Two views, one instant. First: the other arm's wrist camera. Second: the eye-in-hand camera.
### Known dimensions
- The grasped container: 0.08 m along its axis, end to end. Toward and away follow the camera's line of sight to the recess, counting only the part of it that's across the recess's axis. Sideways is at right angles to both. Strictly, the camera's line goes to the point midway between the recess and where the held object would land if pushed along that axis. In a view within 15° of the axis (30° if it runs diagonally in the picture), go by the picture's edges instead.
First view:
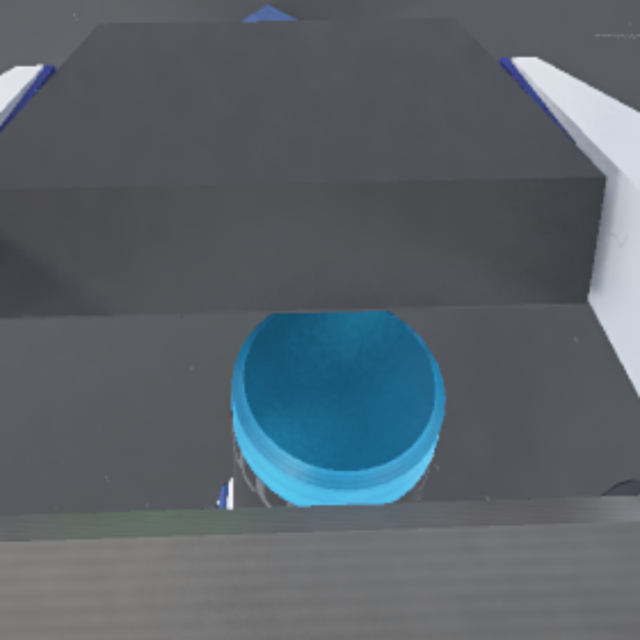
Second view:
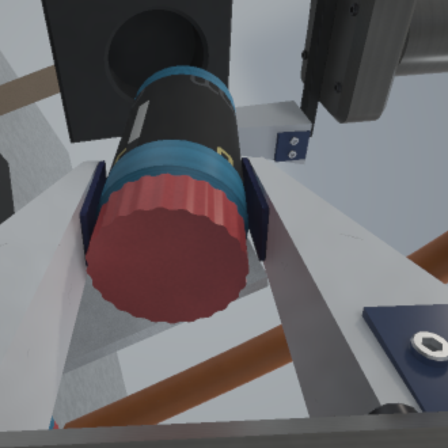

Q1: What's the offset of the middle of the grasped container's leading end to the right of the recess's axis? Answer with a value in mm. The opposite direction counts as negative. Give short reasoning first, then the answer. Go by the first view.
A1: Leading end at (339, 375), recess at (293, 195)
Gap along the axis ≈ 33.8 mm
Pushed straight in, it lands at (341, 205)
Its miss has a component of 48.1 px to the right
Scale that way ≈ 6.14 px/mm
Offset = 48.1 / 6.14 = 7.8 mm
Answer: 7.8
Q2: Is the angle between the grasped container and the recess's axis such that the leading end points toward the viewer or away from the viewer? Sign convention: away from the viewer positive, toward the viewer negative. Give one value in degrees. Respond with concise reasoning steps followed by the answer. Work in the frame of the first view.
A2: Leading end at (339, 375)
30 mm back along its center line: (327, 463)
If it were straight, that would be at (337, 502)
The difference has a component of 34.5 px away from the viewer
At about 4.33 px/mm, that's 34.5 / 4.33 = 8.0 mm
Its rear end leans asin(8.0 / 30) = 15° that way, so its leading end points toward the viewer
Answer: -15
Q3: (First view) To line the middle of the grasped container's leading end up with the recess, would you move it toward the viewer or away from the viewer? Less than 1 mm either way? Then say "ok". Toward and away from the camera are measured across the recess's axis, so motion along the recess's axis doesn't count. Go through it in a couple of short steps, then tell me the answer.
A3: The first view: leading end at (339, 375), recess at (293, 195)
The second view: leading end at (184, 113), recess at (157, 61)
Let g be the gap along the axis, d the offset away from the first view's camera, and s the offset to the right in the first view
s ≈ 7.8 mm
In the first view it looks 31.5 mm out along the axis: 0.88 g - 0.47 d + 0.02 s = 31.5
In the second view it looks 0.6 mm across the axis (right is positive): -0.95 d - 0.31 s = 0.6
Solving: g = 33.9 mm, d = -3.2 mm
Answer: away
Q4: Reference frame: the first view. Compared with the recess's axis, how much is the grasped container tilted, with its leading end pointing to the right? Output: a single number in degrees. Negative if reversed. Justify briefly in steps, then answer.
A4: Leading end at (339, 375)
30 mm back along its center line: (327, 463)
If it were straight, that would be at (337, 502)
The difference has a component of 9.1 px to the left
At about 5.12 px/mm, that's 9.1 / 5.12 = 1.8 mm
Its rear end leans asin(1.8 / 30) = 3° that way, so its leading end points to the right
Answer: 3
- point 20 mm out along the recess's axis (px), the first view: (294, 297)
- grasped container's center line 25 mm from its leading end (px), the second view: (180, 146)
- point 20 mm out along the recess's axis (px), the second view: (166, 80)
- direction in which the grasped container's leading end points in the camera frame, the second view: [0.04, -0.56, 0.83]
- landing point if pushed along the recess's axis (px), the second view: (167, 77)
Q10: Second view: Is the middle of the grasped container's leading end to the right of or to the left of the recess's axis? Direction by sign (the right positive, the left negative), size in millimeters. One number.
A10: 0.6
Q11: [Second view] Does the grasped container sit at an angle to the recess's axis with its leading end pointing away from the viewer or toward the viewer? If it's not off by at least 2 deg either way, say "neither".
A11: away
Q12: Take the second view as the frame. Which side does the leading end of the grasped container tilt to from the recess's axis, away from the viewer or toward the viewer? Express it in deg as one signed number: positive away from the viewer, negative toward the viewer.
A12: 8
